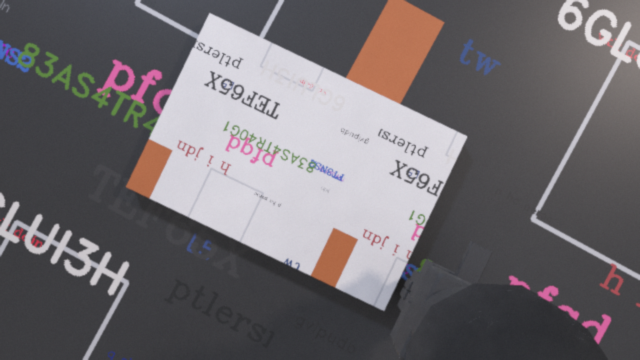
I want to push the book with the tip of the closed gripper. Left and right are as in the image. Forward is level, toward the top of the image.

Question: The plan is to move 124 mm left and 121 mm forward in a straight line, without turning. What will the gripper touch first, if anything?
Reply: The book
